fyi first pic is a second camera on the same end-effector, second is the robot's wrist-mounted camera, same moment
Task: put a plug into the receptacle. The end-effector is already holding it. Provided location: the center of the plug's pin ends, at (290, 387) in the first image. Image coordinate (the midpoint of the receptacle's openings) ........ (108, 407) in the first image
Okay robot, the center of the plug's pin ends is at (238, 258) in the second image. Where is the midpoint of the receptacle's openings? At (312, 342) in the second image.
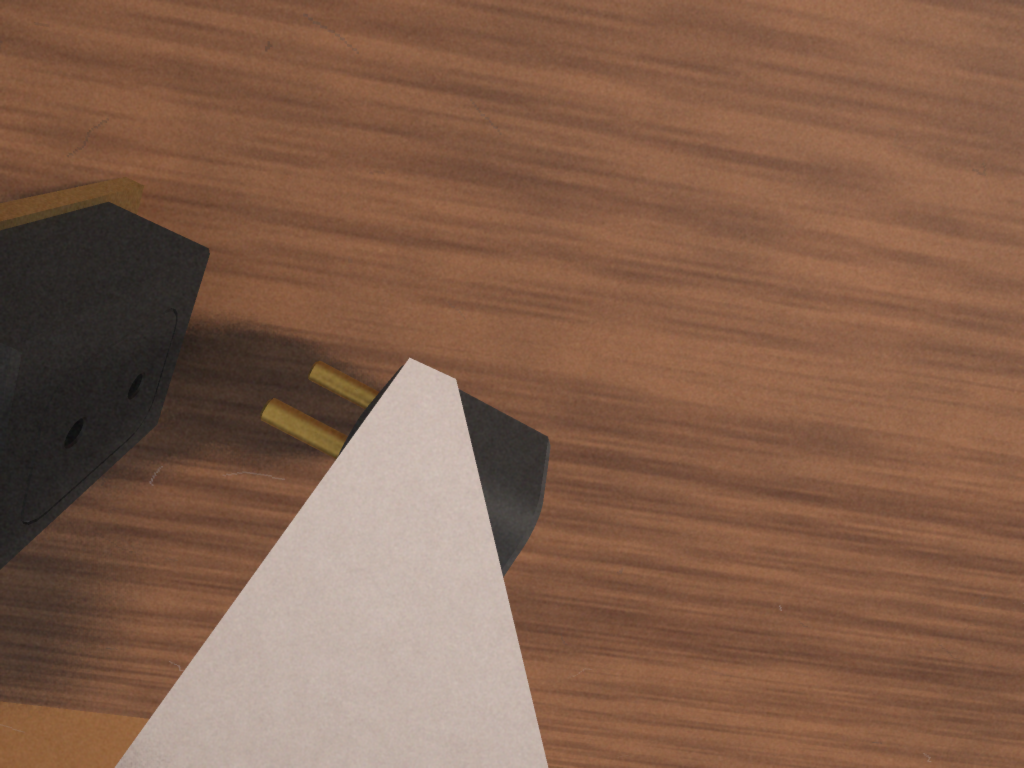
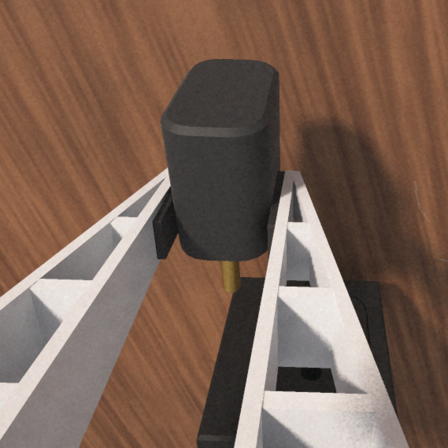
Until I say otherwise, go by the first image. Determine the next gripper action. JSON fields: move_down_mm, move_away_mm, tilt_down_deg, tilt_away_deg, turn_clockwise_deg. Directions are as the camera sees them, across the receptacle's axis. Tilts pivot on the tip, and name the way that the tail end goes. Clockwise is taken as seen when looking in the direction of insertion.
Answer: {"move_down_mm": 16.3, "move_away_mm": 11.5, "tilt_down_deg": -5, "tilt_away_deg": 6, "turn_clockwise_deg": 0}
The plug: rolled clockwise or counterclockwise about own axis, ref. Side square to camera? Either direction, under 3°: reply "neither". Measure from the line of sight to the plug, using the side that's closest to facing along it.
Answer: counterclockwise
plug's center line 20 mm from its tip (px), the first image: (388, 437)
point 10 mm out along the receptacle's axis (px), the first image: (161, 429)
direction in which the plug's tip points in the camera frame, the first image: [-0.88, -0.47, -0.06]
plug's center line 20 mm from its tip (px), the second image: (233, 197)
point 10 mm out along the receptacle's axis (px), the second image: (313, 316)
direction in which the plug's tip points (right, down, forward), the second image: [-0.03, 0.85, 0.53]
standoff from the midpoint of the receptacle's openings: 29.1 mm
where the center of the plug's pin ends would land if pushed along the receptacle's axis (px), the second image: (242, 340)
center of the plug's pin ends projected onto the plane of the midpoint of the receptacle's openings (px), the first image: (132, 317)
